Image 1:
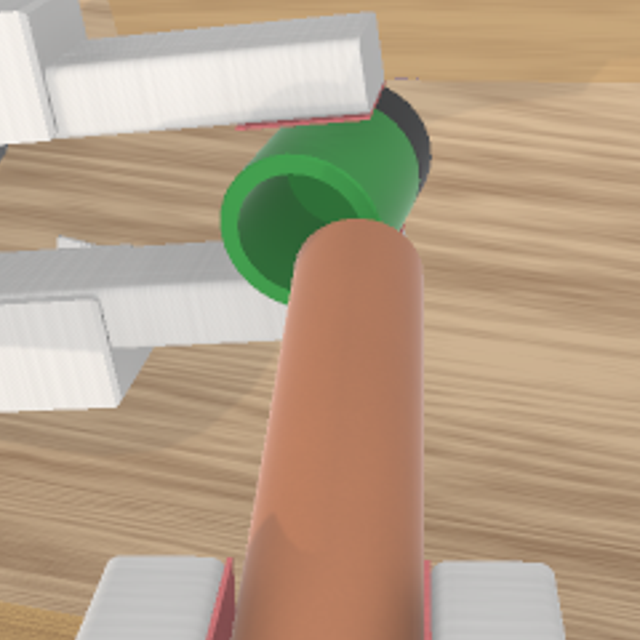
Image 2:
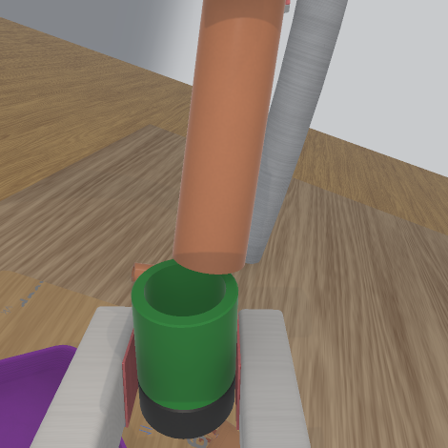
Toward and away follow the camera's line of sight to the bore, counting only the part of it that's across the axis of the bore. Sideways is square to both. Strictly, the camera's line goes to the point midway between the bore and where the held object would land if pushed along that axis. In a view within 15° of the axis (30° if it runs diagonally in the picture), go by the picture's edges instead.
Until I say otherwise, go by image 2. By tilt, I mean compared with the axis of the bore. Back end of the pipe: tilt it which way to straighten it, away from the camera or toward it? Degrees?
Toward the camera, 11°

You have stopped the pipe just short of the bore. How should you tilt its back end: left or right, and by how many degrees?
Left, 8°

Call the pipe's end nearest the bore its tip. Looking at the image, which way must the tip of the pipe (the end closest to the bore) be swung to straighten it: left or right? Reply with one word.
right

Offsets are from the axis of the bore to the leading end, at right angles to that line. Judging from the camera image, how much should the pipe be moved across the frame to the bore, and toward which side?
6.6 mm toward the left

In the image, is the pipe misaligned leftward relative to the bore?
No

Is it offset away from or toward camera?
Away
